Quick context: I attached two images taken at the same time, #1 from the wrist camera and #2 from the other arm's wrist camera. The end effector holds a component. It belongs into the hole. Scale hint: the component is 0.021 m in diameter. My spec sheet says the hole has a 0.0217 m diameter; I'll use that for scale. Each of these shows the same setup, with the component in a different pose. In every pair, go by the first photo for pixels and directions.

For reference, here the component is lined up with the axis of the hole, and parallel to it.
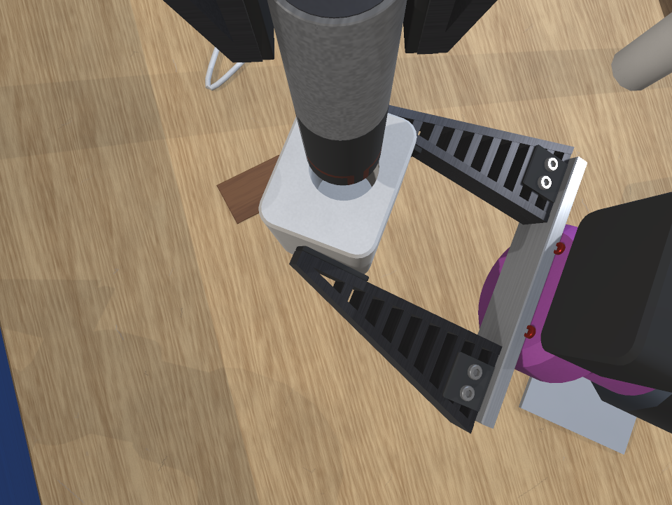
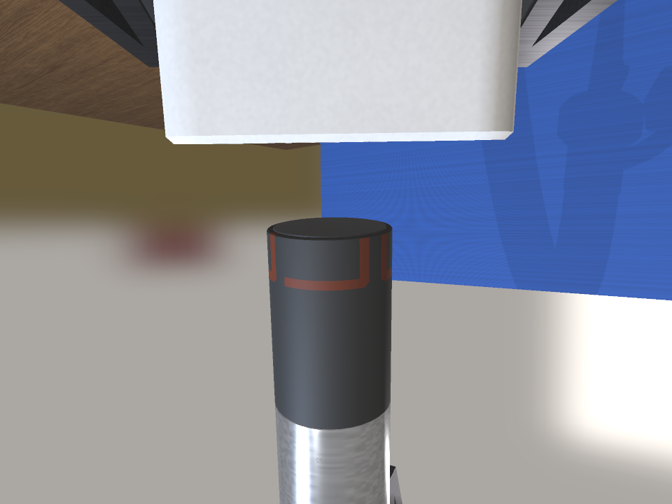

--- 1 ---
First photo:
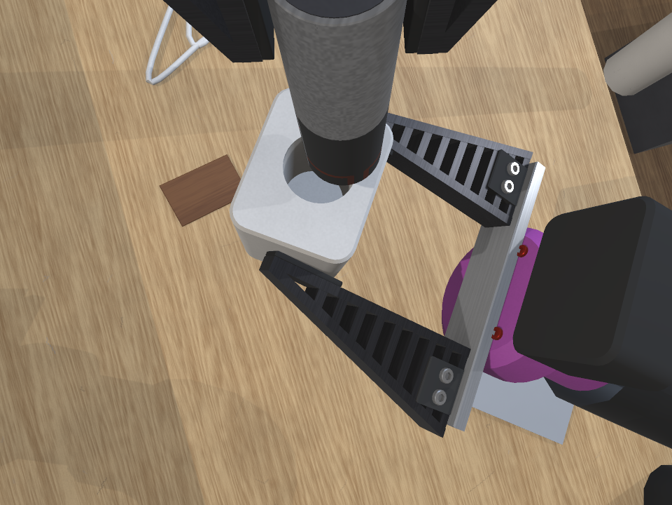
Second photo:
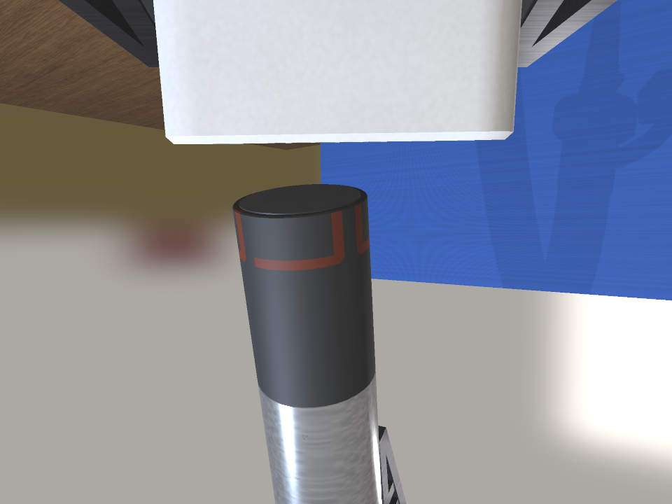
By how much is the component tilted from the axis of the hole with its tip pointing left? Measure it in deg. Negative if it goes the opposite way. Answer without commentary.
-7.3
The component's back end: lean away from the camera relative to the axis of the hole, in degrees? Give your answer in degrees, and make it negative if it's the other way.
-2.1
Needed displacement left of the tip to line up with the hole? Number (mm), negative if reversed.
+5.1
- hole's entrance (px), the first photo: (319, 167)
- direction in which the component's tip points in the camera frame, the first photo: [0.03, 0.16, 0.99]

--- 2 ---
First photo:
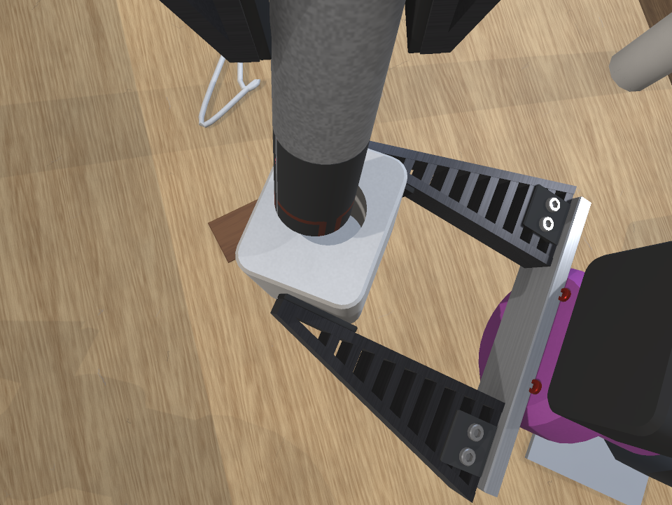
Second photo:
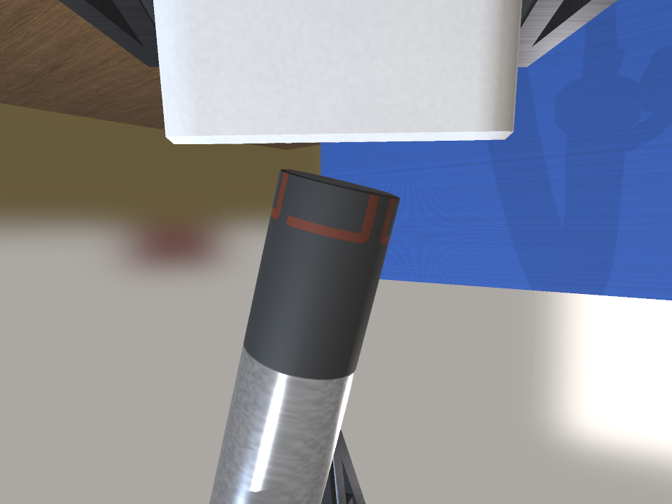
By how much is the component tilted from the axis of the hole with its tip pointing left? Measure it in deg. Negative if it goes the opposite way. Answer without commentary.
+9.7
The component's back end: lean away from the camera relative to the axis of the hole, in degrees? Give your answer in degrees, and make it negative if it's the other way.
+10.7
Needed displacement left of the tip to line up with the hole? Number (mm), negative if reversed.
-3.7
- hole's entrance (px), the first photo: (328, 208)
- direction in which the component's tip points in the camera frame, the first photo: [-0.11, 0.43, 0.90]

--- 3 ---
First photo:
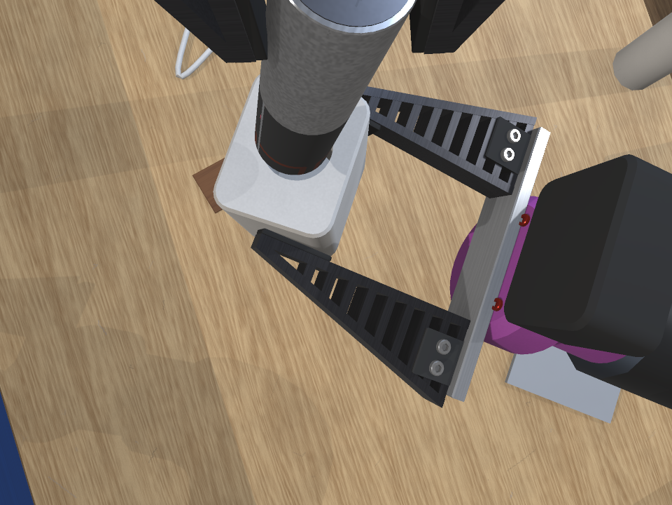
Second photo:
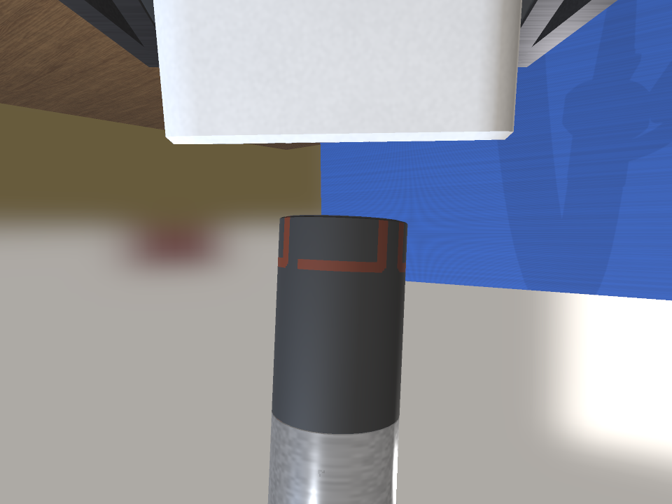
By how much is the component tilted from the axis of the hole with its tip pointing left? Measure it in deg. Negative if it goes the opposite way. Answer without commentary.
+11.9
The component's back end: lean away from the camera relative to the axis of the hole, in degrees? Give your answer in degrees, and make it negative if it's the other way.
-5.1
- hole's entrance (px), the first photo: (297, 145)
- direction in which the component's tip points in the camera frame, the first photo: [-0.20, 0.11, 0.97]

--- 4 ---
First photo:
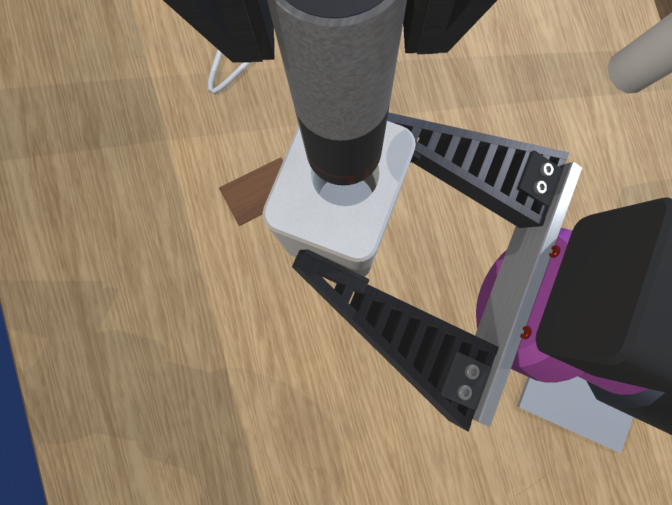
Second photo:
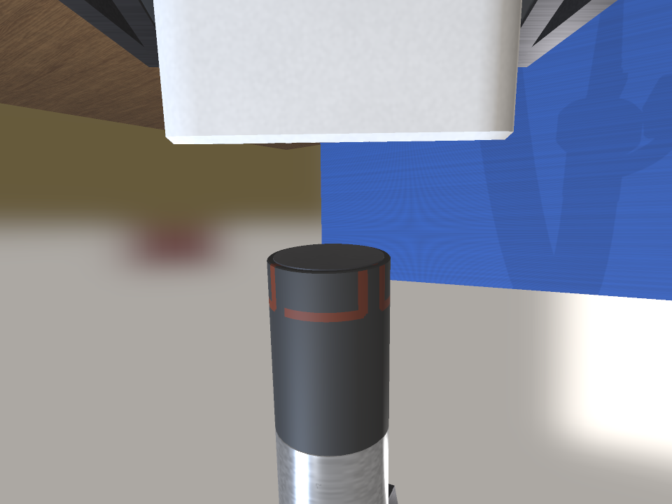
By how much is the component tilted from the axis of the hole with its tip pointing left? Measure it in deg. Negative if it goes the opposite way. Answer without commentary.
-0.2
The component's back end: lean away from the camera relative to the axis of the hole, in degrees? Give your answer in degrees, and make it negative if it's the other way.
0.0
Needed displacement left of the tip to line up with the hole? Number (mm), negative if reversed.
-0.1
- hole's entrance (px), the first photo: (345, 172)
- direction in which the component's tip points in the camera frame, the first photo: [0.03, 0.16, 0.99]
